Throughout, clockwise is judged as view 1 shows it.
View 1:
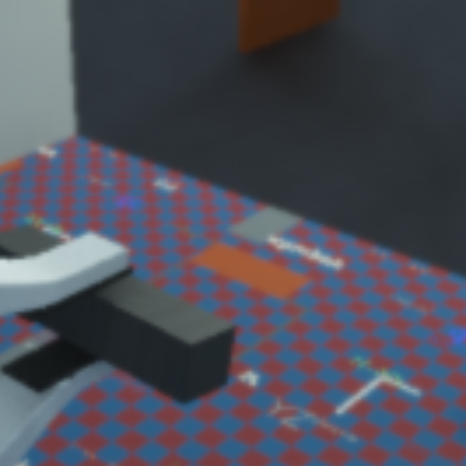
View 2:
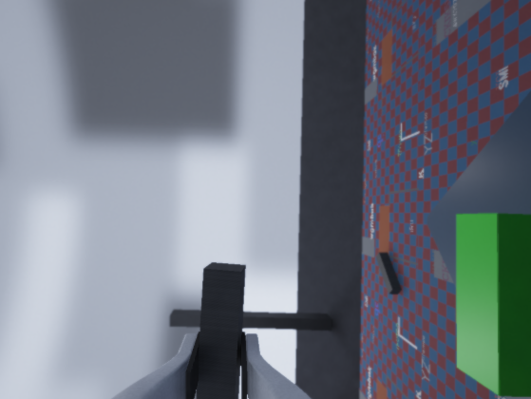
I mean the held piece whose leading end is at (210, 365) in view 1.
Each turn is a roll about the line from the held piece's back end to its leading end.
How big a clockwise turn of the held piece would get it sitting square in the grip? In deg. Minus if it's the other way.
-8
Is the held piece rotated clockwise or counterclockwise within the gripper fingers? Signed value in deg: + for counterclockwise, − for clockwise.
-8
